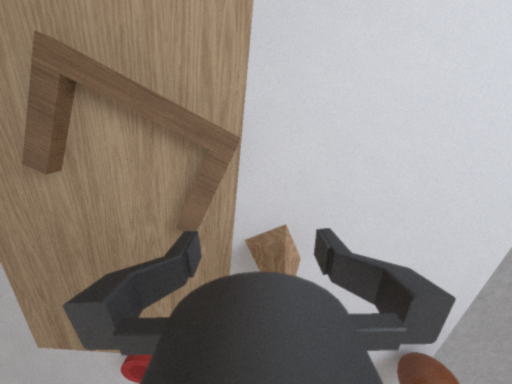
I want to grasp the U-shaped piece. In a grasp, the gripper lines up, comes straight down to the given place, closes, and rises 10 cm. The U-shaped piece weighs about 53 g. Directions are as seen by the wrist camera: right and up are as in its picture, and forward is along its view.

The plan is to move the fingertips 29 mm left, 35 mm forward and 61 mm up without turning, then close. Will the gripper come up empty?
Yes.

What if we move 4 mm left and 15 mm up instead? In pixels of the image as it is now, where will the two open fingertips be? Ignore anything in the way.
(193, 218) and (307, 216)

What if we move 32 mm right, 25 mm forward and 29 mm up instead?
(253, 195) and (346, 194)

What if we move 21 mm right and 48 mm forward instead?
(241, 228) and (321, 226)

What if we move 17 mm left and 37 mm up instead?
(172, 183) and (286, 181)
